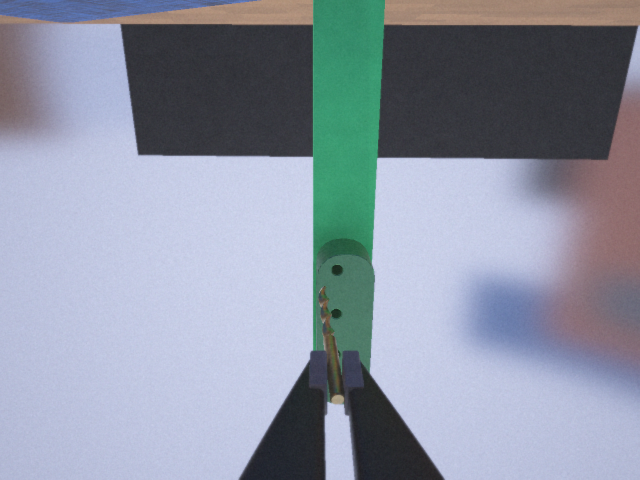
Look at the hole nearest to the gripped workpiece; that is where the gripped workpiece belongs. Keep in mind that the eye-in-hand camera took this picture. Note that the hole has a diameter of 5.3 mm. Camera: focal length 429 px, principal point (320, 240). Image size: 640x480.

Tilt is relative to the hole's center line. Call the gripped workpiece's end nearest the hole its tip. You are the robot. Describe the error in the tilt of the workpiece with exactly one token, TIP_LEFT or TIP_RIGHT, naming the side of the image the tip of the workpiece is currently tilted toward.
TIP_LEFT
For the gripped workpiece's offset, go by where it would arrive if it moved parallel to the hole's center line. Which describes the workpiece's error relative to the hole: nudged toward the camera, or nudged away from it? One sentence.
It's nudged toward the camera.
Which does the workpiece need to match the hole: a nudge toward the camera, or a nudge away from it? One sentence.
It needs a nudge away from the camera.
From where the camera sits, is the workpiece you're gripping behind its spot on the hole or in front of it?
In front
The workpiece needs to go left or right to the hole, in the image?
Right
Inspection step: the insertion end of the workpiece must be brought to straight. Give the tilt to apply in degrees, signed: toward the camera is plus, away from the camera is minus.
-4°
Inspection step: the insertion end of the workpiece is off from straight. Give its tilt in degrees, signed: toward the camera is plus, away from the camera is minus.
4°
